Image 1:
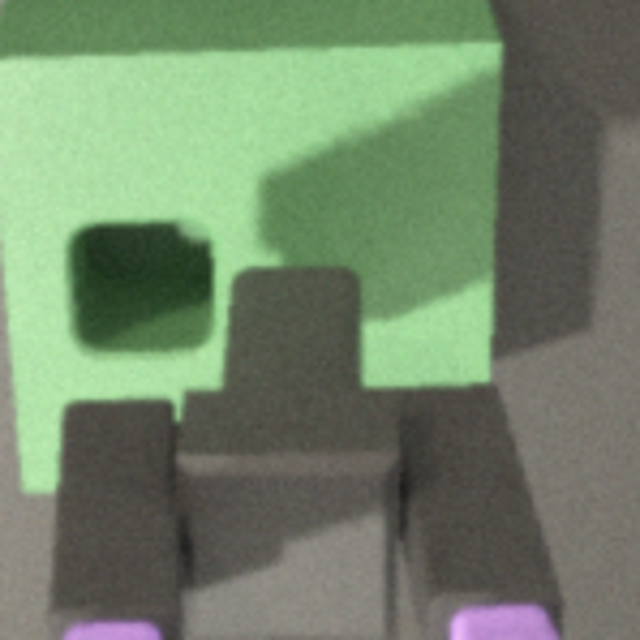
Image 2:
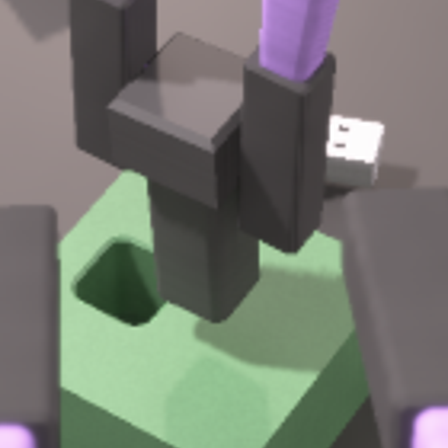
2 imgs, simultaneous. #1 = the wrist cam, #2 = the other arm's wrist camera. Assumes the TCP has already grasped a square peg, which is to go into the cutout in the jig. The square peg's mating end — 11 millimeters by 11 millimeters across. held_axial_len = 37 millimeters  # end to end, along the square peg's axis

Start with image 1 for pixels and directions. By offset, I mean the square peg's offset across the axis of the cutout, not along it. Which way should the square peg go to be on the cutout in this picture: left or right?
left
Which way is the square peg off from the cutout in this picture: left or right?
right
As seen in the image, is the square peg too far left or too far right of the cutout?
Too far right
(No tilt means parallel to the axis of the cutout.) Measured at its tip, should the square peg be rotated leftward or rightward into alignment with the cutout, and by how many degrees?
Leftward, 2°
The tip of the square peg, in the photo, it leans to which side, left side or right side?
right
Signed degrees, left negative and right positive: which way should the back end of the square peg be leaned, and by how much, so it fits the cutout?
+2°
